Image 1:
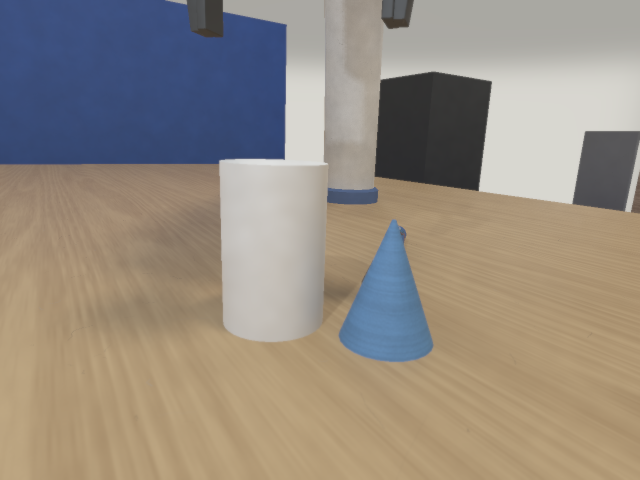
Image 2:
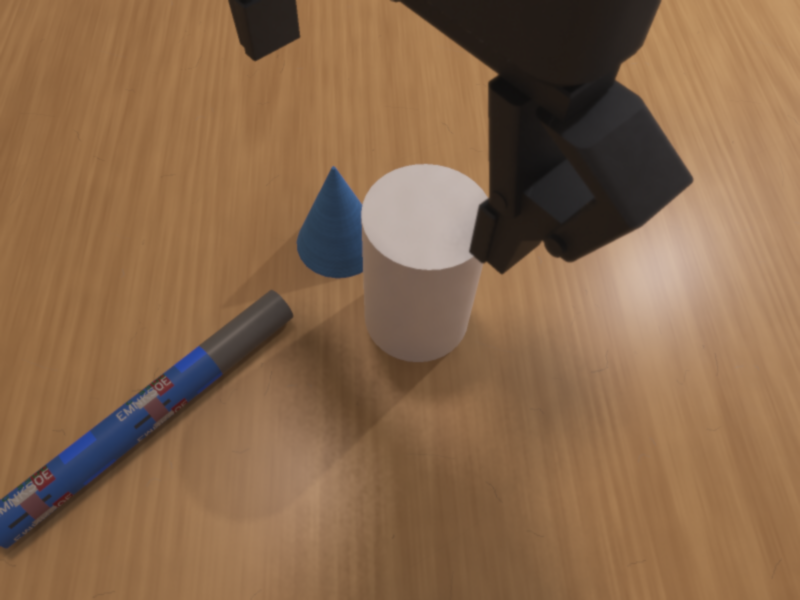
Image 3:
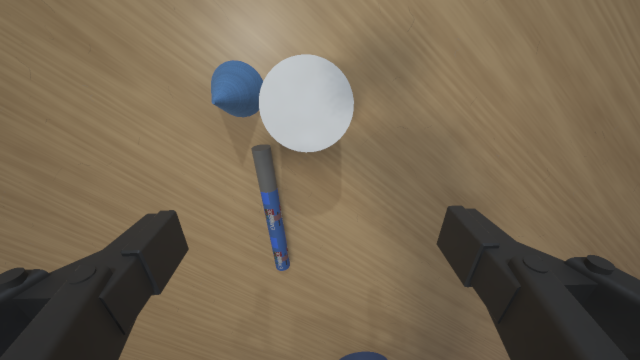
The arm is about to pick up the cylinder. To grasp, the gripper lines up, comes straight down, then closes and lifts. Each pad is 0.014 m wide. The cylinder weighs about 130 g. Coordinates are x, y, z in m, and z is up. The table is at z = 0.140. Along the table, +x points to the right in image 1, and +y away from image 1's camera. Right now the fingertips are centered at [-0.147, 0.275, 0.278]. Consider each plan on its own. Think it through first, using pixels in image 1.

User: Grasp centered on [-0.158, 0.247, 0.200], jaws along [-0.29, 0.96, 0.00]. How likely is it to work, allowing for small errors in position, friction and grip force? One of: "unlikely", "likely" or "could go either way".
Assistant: Open fingertips: [250, 186] and [282, 214]
Their height above the table: 0.060 m
Way in: clear.
The fingers overlap it by 0.016 m from their tips.
Width at the pads: 0.047 m
Once gripped, the pads press on it head-on.
Weight: about 130 g
Center of mass: [274, 243], 0.005 m horizontally from the middle of where it's gripped
The pads can hold that.
Answer: likely

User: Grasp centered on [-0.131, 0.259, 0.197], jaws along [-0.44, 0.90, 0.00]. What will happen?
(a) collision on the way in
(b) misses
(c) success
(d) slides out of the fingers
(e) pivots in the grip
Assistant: Open fingertips: [288, 190] and [369, 217]
Their height above the table: 0.057 m
Way in: clear.
The fingers overlap it by 0.019 m from their tips.
They meet a corner or a slope.
That's too steep for friction to hold.
Answer: d

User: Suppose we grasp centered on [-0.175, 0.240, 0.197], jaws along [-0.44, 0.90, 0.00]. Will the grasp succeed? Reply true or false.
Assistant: Open fingertips: [203, 193] and [251, 224]
Their height above the table: 0.057 m
Way in: clear.
The fingers overlap it by 0.019 m from their tips.
They meet a corner or a slope.
That's too steep for friction to hold.
Answer: false
